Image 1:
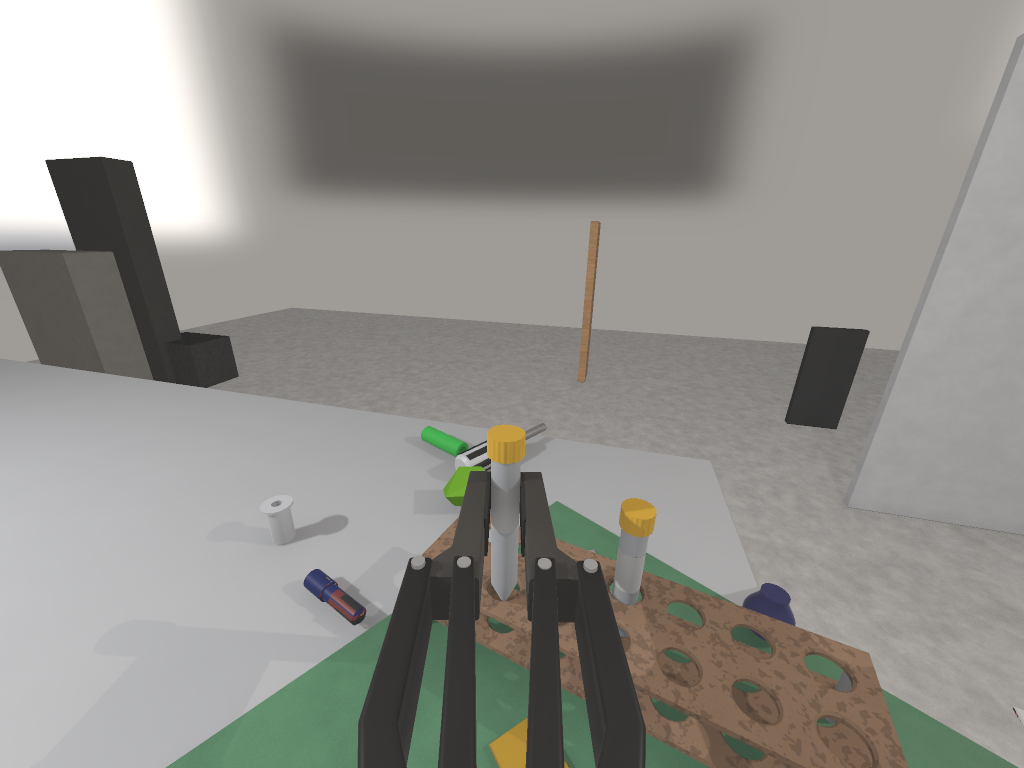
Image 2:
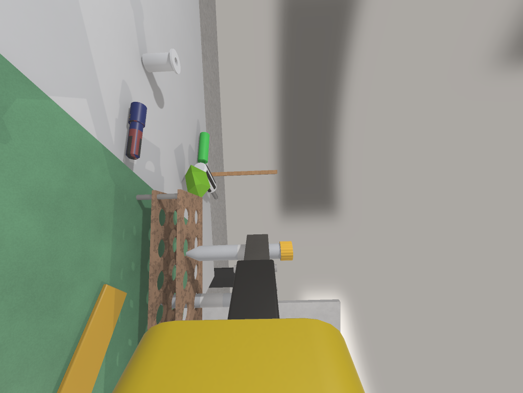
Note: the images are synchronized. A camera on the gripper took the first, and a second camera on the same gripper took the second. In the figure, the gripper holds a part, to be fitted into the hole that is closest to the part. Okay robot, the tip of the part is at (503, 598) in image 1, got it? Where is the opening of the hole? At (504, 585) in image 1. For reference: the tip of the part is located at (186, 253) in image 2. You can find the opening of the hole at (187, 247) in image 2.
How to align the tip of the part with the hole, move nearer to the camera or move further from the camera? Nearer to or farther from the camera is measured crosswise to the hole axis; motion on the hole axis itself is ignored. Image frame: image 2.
Further
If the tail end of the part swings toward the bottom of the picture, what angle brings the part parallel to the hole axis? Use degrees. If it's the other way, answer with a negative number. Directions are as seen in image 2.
0
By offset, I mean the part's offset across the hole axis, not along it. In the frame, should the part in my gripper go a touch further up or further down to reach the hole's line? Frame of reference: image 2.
up
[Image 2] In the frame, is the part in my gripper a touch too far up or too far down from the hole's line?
down
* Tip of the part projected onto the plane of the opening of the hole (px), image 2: (183, 253)
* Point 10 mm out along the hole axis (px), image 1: (504, 572)
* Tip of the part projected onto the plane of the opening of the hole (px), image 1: (503, 601)
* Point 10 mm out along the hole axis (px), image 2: (197, 247)
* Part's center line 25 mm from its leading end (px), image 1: (504, 561)
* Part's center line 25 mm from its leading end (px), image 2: (213, 252)
